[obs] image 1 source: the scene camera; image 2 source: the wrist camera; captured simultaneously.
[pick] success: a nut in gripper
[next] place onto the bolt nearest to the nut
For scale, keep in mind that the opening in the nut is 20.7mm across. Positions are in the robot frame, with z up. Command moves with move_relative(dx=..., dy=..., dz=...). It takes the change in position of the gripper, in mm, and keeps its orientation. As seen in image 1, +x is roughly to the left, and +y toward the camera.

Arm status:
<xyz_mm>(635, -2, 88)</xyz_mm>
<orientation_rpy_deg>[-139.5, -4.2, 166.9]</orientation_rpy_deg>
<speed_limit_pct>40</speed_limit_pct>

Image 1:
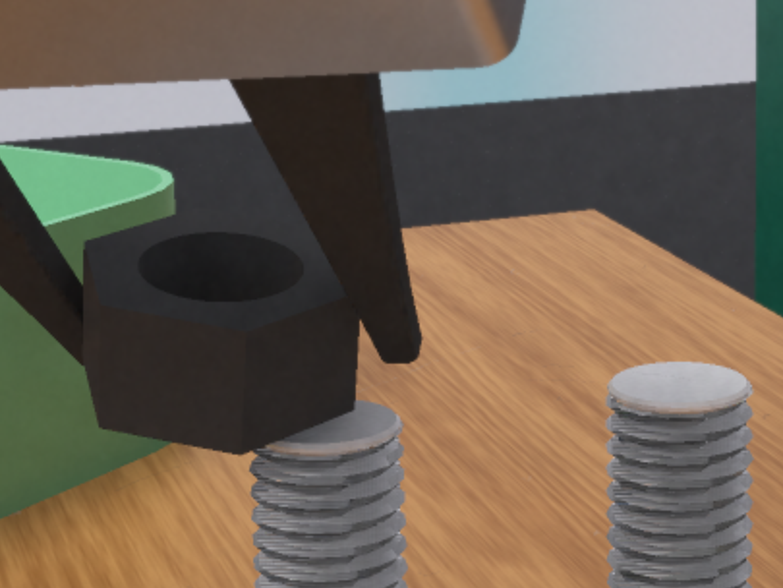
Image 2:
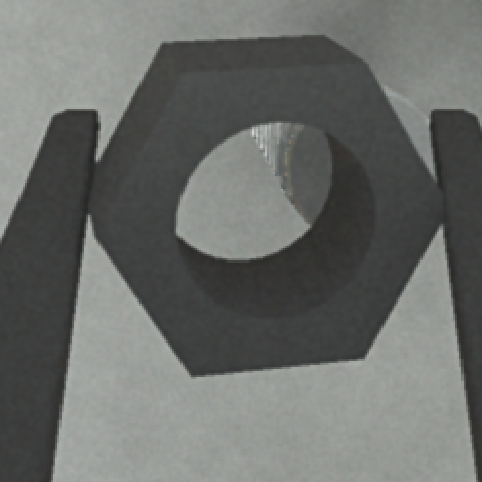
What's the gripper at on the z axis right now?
88 mm
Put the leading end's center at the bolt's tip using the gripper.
move_relative(dx=-14, dy=3, dz=-4)
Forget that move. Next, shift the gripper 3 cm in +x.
move_relative(dx=30, dy=0, dz=0)
